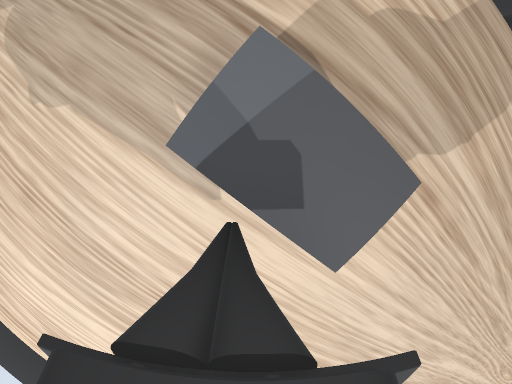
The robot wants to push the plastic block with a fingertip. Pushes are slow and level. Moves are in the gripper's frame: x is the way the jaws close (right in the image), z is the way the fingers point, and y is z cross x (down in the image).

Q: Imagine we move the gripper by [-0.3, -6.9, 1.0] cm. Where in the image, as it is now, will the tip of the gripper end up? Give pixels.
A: [220, 87]

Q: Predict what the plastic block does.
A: It slides, and turns clockwise by about 35° (seen from above).

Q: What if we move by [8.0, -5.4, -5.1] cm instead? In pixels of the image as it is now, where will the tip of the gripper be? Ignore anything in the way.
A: [463, 167]

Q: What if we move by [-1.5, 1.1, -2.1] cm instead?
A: [200, 268]

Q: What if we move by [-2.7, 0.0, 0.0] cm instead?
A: [182, 226]
